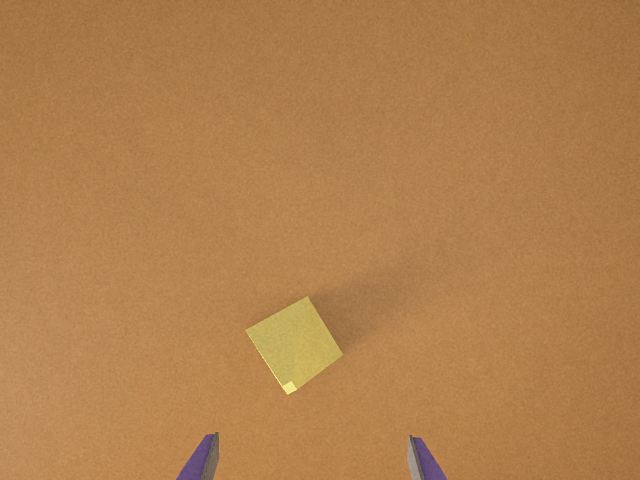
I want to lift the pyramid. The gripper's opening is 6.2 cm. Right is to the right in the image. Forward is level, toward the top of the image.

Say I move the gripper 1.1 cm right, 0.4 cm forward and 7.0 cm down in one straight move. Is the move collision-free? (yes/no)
no

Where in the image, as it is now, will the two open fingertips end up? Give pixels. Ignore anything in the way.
[271, 344] and [408, 346]
